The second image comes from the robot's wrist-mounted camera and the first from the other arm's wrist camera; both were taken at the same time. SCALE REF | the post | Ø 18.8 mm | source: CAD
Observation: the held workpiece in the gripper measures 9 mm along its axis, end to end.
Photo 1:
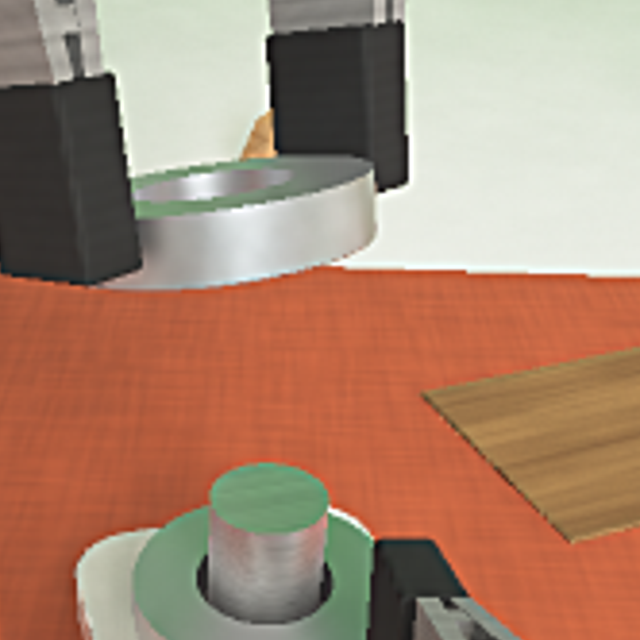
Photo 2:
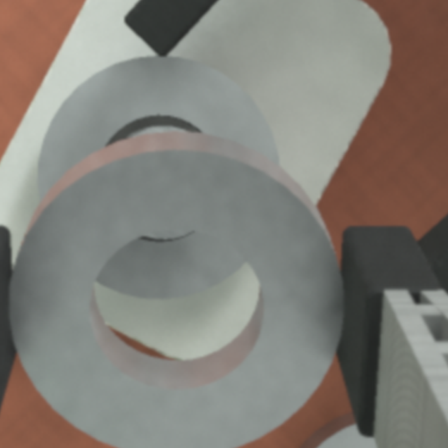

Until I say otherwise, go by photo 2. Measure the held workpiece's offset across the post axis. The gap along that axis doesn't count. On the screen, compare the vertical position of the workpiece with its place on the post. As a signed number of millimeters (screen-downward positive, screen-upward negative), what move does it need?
-12.4 mm
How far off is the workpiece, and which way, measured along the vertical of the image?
12.4 mm toward the bottom
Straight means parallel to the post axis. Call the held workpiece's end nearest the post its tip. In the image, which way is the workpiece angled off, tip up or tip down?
Tip up
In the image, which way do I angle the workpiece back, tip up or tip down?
Tip down
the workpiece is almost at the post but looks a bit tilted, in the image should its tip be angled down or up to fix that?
its tip should be angled down.
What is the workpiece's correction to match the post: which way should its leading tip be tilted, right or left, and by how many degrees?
Left, 4 degrees
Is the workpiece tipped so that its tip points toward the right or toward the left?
Its tip points toward the right.
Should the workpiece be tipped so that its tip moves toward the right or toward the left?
Its tip should move toward the left.
